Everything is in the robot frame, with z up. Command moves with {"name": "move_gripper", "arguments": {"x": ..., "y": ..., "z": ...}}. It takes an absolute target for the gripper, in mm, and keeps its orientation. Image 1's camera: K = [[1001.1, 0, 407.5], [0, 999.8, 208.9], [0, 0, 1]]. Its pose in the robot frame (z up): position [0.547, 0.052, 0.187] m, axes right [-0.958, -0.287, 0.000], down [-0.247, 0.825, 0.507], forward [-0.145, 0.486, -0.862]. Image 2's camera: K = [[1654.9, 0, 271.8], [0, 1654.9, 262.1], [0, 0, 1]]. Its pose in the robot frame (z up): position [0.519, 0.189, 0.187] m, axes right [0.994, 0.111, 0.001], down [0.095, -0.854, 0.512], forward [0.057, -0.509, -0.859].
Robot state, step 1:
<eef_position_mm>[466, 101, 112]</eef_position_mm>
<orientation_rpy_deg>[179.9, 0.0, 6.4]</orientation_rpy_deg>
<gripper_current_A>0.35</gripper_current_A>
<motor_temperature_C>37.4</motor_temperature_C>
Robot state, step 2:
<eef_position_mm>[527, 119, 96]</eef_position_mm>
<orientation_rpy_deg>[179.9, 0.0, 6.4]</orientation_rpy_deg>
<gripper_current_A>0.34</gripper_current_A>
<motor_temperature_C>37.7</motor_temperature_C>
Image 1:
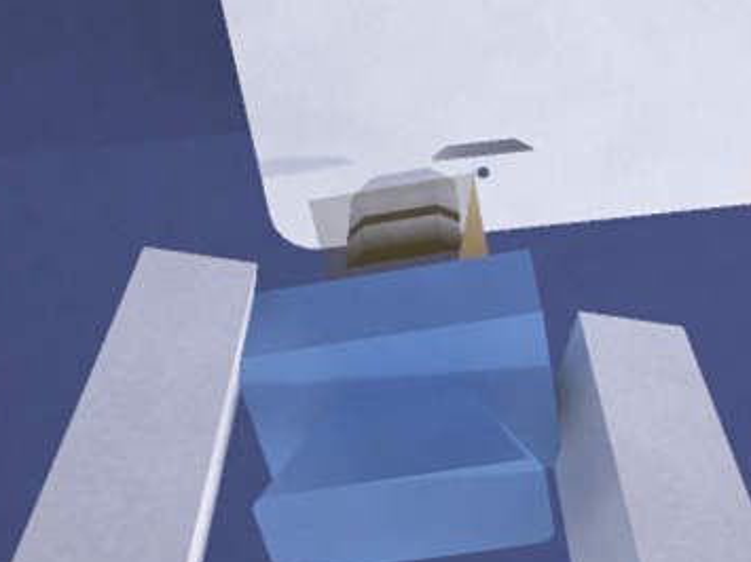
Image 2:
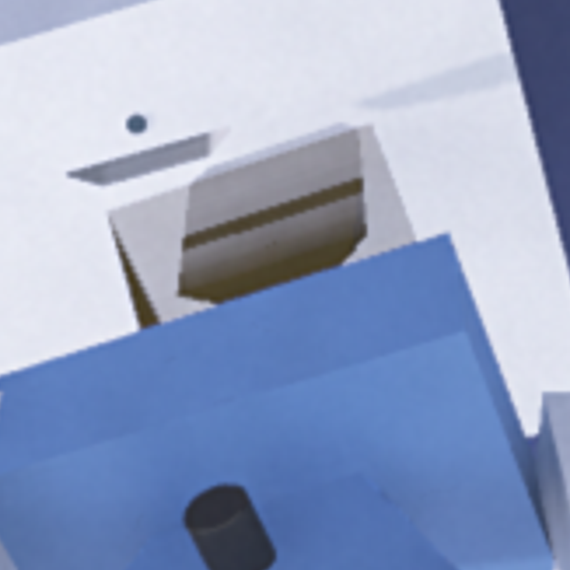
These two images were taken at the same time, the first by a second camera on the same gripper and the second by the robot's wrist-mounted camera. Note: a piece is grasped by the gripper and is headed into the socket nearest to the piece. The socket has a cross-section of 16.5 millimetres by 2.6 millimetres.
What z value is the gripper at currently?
96
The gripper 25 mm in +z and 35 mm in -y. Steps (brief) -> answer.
Now at [527, 119, 96]
Move by [0, -35, 25]
x: 527 + 0 = 527
y: 119 - 35 = 84
z: 96 + 25 = 121
So: {"name": "move_gripper", "arguments": {"x": 527, "y": 84, "z": 121}}
